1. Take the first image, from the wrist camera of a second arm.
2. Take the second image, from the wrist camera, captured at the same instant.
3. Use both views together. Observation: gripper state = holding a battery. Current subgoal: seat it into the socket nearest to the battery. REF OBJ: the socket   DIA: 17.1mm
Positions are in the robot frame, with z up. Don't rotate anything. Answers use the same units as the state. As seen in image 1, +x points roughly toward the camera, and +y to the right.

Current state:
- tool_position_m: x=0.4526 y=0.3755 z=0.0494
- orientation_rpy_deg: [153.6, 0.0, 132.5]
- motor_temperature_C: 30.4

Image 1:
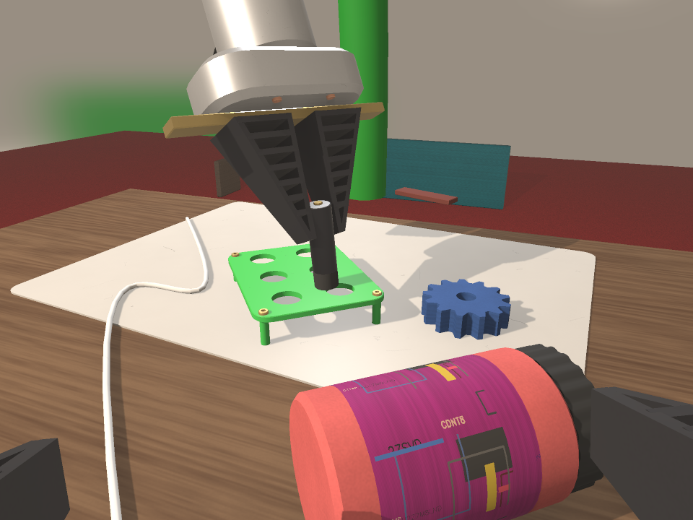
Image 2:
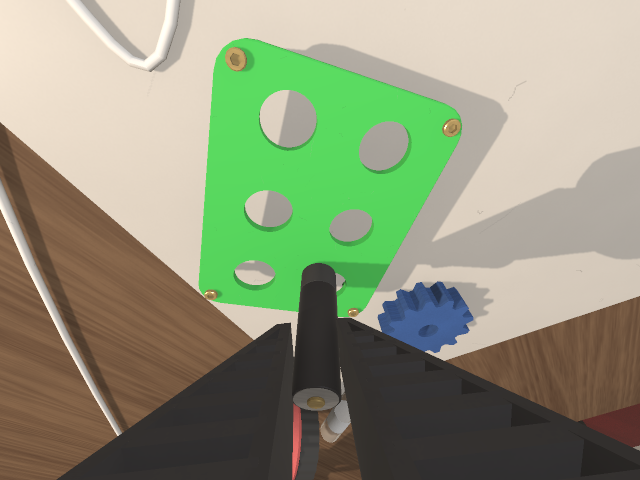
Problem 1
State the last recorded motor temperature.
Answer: 30.4 C
